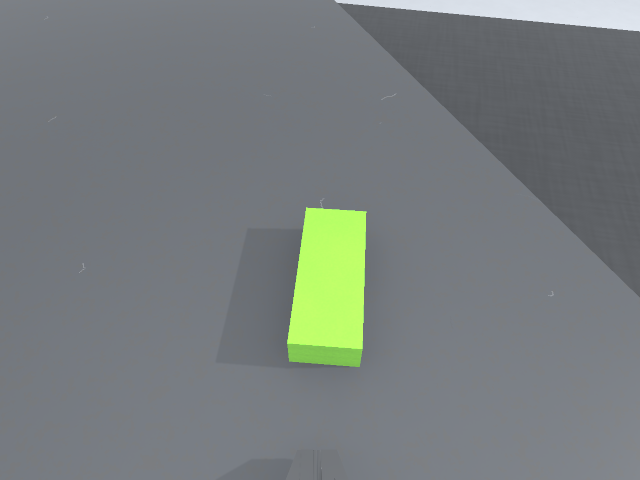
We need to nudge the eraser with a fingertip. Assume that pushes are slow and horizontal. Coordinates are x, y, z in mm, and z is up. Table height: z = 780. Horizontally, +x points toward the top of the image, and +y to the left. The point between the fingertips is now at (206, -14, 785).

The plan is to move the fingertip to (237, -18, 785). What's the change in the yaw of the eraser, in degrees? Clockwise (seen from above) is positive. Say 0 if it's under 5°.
0

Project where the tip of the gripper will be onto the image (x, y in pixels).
(332, 348)

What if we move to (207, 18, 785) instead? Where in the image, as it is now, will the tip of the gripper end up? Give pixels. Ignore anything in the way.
(194, 451)

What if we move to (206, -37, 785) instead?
(406, 457)

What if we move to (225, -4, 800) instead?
(280, 364)

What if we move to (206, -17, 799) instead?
(332, 440)

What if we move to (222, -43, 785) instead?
(423, 396)
